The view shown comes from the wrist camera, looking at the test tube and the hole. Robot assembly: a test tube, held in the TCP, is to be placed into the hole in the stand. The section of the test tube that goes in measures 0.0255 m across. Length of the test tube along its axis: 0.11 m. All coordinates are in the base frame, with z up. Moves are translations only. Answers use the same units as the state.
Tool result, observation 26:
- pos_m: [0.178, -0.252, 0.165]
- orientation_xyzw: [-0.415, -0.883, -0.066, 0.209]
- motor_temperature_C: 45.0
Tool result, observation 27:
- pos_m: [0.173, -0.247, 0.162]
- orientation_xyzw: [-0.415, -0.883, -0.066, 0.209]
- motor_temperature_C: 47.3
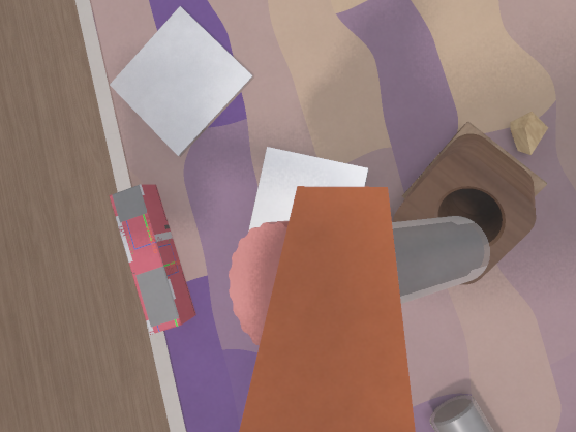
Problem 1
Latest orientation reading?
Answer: [-0.415, -0.883, -0.066, 0.209]
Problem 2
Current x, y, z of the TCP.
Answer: [0.173, -0.247, 0.162]
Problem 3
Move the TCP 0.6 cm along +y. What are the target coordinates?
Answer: [0.173, -0.241, 0.162]
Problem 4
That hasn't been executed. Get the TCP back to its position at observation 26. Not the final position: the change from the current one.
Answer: [0.005, -0.005, 0.003]
